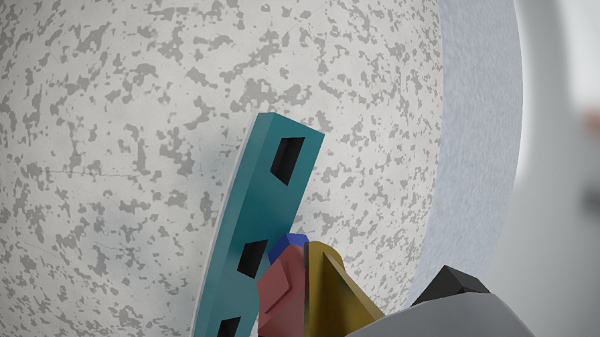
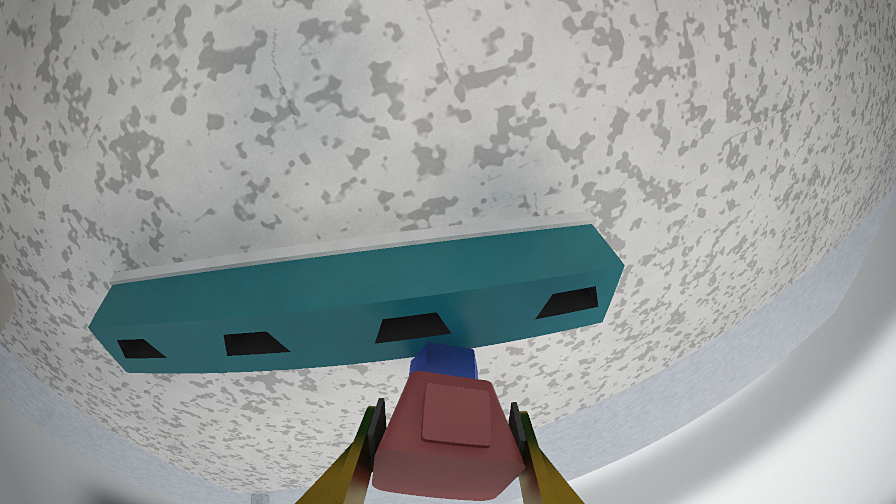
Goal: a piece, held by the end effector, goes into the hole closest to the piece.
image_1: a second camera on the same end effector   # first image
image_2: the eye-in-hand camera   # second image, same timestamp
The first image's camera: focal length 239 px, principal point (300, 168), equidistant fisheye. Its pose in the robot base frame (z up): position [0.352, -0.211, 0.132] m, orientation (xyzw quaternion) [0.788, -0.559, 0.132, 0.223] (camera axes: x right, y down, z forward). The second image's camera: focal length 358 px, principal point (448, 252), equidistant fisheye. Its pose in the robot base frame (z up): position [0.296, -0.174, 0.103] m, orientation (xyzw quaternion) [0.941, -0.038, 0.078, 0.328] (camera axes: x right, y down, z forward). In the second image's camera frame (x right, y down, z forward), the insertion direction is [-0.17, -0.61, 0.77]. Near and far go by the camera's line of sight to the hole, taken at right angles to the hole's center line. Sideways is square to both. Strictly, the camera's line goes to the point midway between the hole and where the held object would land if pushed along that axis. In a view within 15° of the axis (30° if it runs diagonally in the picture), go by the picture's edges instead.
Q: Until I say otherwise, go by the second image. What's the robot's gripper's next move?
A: Swing the piece's rear end 11° right and 7° away from the camera, pivoting on its leading end. Turn it 13° counterclockwise, as seen from its rear end. Shift the piece 10 mm left and 15 mm towards the camera. Then guide it straight in.
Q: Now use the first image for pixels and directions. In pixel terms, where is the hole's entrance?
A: (251, 258)
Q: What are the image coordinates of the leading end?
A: (283, 246)
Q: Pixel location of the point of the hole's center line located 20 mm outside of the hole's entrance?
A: (264, 281)
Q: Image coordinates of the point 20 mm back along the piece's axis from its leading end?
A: (294, 273)
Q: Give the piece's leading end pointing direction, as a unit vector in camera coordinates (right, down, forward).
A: [-0.29, -0.35, 0.89]
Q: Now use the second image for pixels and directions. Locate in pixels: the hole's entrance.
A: (411, 327)
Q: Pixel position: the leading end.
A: (447, 355)
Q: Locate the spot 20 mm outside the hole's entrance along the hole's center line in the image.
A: (419, 382)
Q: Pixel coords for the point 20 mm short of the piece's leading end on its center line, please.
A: (446, 403)
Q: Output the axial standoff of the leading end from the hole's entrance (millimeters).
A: 2
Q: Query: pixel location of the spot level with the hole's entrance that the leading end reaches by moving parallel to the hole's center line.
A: (446, 349)
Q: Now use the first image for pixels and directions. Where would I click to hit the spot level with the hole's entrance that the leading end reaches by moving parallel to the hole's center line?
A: (282, 244)
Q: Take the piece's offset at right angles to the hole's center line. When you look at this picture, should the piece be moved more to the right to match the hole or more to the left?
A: left
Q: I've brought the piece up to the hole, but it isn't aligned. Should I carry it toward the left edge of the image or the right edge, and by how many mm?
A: The left edge, 18 mm
